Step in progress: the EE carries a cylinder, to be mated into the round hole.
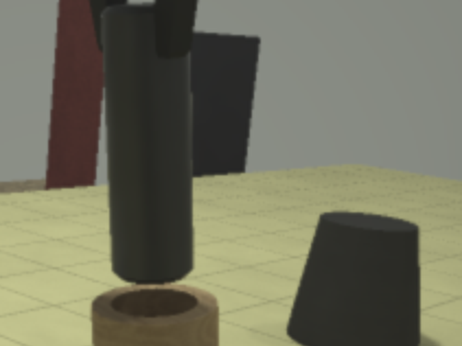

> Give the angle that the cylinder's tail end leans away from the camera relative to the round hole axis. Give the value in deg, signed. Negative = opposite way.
0
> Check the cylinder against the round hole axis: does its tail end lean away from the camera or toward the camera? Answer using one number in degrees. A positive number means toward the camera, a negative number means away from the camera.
0
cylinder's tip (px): [152, 274]
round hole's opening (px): [154, 302]
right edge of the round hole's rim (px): [198, 301]
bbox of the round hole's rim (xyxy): [110, 288, 197, 317]
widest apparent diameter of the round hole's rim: 88 px
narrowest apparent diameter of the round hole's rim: 28 px
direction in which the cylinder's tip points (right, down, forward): [0.05, 0.96, 0.27]
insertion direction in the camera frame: [0.05, 0.96, 0.27]
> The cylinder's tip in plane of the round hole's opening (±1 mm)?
no
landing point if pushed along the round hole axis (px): [153, 302]
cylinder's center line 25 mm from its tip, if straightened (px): [150, 190]
